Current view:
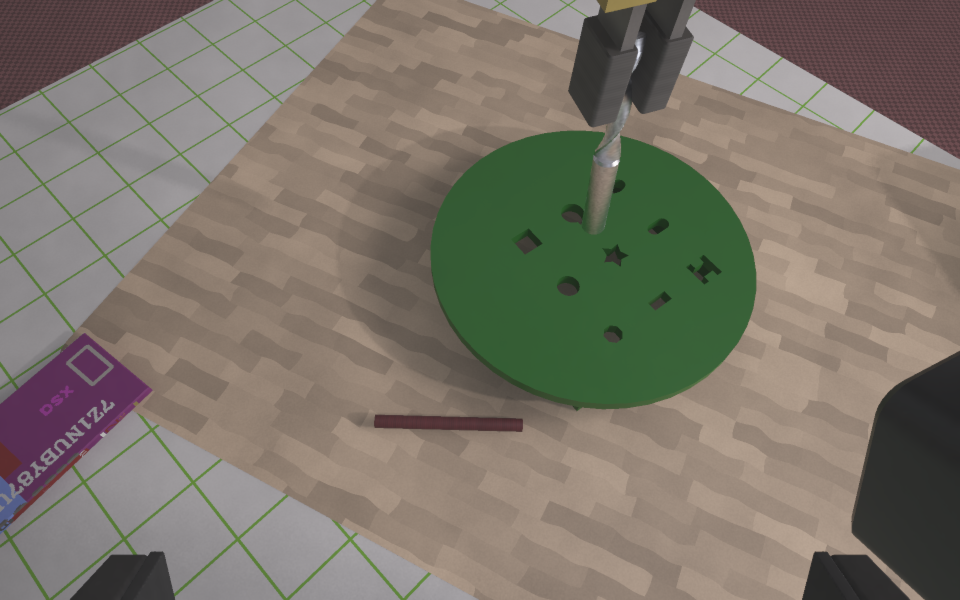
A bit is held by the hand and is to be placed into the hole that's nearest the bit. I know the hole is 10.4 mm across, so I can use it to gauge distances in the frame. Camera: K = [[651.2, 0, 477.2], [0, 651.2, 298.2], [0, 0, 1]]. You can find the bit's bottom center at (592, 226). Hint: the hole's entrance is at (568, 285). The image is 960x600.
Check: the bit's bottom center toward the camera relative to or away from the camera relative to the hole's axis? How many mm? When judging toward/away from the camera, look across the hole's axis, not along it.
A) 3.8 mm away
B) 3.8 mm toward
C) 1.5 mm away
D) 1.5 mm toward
C
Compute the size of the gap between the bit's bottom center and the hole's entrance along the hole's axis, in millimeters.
44.3 mm
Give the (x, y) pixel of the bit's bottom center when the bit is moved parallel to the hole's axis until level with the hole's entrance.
(575, 284)
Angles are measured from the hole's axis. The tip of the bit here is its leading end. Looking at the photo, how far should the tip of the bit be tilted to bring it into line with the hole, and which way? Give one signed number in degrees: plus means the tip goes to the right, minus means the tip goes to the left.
-3.6°
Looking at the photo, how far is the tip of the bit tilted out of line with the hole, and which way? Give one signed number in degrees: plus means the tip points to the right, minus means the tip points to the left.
3.6°
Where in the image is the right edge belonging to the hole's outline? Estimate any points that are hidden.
(579, 289)
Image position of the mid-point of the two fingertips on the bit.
(616, 99)
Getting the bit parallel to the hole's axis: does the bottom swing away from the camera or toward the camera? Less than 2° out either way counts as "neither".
neither
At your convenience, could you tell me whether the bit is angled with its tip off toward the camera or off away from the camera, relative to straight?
Toward
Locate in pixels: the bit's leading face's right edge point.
(601, 229)
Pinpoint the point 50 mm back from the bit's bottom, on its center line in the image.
(611, 131)
